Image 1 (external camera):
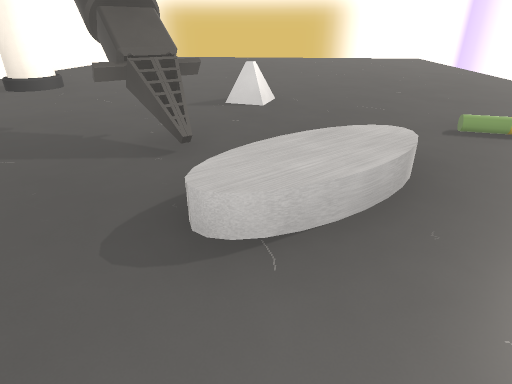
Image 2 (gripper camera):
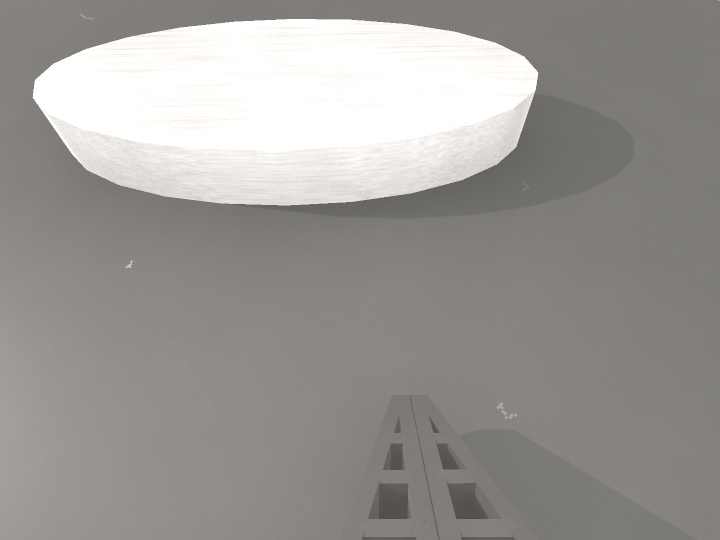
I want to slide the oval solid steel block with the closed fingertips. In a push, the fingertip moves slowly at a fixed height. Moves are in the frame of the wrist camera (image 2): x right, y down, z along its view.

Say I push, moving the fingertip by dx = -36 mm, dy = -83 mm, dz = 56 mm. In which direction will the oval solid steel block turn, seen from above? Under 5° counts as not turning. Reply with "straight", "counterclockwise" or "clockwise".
straight

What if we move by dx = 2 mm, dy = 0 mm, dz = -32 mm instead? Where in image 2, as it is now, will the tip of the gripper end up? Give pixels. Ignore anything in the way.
(441, 467)

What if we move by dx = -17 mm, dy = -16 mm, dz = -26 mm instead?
(328, 363)
